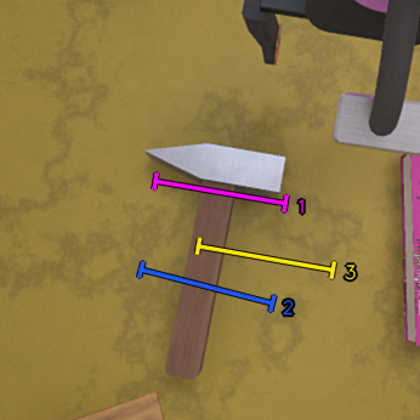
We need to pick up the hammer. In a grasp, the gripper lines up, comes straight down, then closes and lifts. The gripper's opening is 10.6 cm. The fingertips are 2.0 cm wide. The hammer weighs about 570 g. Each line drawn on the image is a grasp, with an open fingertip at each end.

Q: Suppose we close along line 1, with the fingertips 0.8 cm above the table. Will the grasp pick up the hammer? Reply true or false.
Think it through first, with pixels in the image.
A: Open fingertips: (155, 181) and (285, 203)
Way in: clear.
The fingers overlap it by 2.0 cm from their tips.
Width at the pads: 7.8 cm
Once gripped, the pads press on it about 5° from head-on.
Weight: about 570 g
Center of mass: (225, 177), 0.8 cm horizontally from the middle of where it's gripped
The pads can hold that.
Answer: true
